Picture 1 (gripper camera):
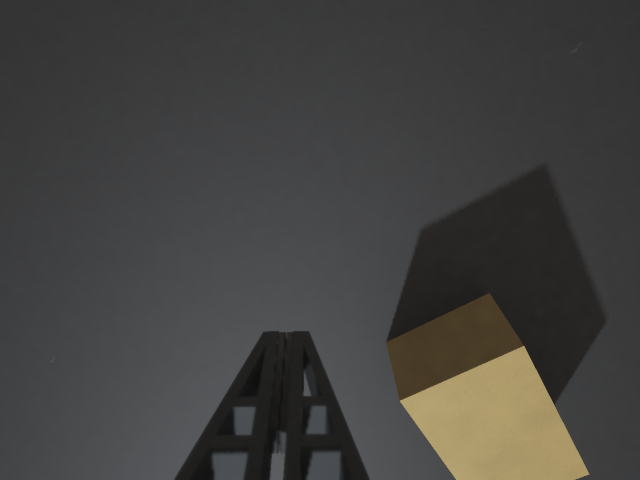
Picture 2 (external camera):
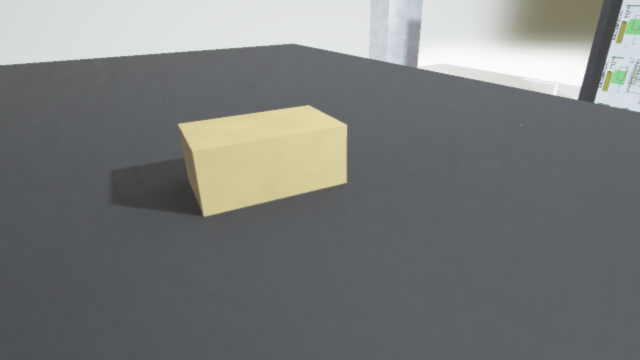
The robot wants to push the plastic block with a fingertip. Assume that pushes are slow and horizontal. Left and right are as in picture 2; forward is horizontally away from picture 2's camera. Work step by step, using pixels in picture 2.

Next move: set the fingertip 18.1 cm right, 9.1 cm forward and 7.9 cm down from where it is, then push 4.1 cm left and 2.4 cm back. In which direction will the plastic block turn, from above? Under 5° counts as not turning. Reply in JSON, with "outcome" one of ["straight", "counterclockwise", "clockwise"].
Center of mass: (263, 153)
Path: (368, 145) to (305, 160)
Looking along the push, its line passes 2.4 cm left of the center of mass.
Pushing on the left turns it clockwise.
Answer: {"outcome": "clockwise"}
